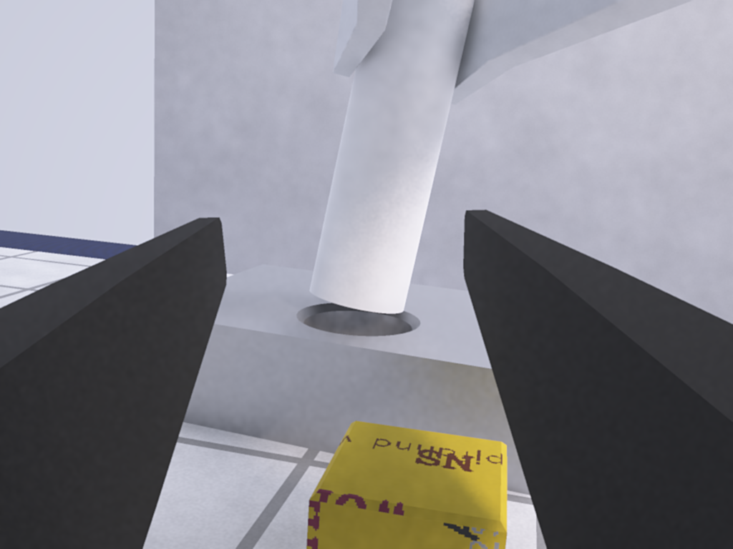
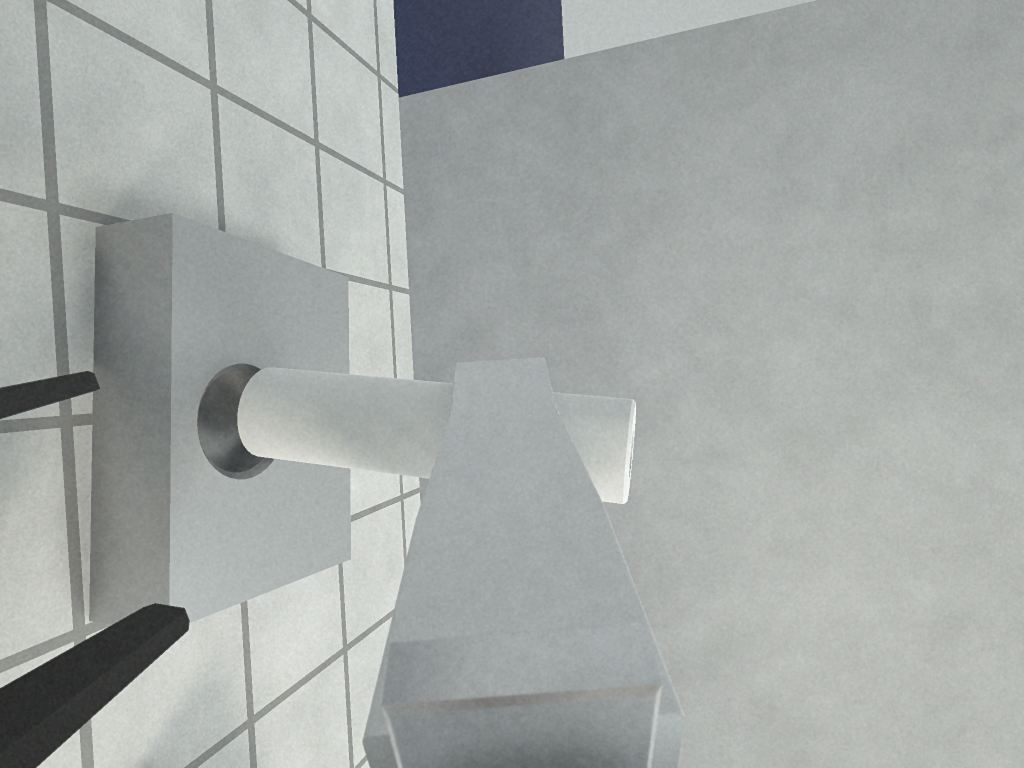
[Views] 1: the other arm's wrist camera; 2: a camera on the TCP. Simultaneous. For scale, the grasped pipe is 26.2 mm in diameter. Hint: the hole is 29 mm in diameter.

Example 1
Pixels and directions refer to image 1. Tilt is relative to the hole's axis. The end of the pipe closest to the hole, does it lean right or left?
It leans left.
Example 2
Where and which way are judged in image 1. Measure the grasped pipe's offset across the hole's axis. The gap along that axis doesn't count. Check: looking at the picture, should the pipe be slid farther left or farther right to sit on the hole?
Farther right
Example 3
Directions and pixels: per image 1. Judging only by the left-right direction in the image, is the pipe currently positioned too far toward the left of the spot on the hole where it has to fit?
Yes
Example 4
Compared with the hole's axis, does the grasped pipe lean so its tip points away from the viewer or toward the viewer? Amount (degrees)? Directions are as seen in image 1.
toward, 3.5°
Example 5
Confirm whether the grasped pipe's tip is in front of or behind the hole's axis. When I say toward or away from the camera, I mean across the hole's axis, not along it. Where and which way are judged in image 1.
behind
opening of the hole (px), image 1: (358, 317)
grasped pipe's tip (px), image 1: (356, 299)
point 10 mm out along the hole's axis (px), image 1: (361, 281)
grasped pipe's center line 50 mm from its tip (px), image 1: (396, 116)
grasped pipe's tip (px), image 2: (268, 411)
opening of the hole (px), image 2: (245, 421)
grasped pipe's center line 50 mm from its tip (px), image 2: (428, 429)
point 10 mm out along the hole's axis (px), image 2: (273, 420)
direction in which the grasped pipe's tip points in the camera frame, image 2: [-0.97, -0.08, 0.24]
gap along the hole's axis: 3.5 mm
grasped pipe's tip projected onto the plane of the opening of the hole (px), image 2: (258, 412)
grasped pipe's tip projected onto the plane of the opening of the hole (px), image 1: (355, 312)
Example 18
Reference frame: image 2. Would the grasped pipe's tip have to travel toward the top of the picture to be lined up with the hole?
no
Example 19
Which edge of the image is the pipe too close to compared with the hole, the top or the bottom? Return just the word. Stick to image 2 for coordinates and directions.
top
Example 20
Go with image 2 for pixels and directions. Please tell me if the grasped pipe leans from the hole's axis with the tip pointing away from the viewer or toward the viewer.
toward
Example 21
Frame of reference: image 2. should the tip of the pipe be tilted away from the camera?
yes
